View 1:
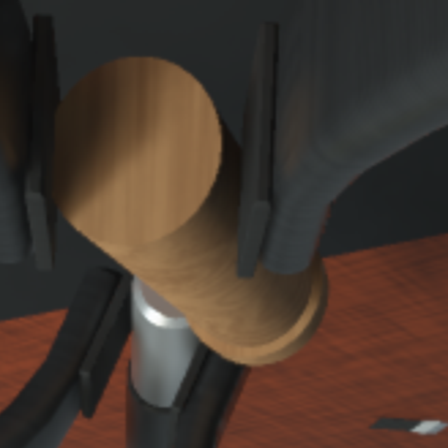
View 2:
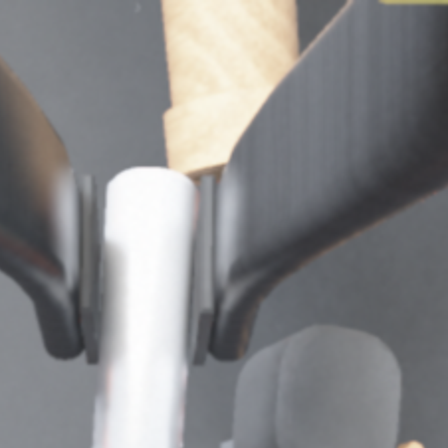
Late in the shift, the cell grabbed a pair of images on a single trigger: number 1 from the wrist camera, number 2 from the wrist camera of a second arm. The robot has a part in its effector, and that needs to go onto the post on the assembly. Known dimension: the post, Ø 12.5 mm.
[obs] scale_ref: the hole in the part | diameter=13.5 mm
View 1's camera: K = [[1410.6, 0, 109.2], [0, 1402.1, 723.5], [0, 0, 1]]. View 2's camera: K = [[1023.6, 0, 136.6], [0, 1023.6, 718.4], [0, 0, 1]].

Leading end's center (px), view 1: (259,294)
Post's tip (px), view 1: (175,283)
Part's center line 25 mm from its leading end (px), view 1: (226,257)
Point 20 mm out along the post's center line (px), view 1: (181,230)
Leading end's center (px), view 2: (242,171)
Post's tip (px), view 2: (154,183)
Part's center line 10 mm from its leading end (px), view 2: (235,88)
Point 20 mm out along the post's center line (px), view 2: (164,24)
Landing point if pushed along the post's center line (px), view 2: (240,194)
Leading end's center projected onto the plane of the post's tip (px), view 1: (257,301)

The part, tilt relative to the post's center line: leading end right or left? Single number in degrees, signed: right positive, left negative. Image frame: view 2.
11

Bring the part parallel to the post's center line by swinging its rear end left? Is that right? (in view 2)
No

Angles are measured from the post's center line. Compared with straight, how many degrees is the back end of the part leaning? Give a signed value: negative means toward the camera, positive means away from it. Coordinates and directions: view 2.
-14°

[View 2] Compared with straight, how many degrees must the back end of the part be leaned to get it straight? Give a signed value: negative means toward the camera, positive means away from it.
+14°

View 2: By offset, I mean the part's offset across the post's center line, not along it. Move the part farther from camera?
No

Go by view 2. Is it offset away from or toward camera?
Away

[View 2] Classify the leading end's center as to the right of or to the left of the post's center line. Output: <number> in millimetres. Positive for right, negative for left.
11.9

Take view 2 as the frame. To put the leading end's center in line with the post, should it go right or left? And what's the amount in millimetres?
11.9 mm left
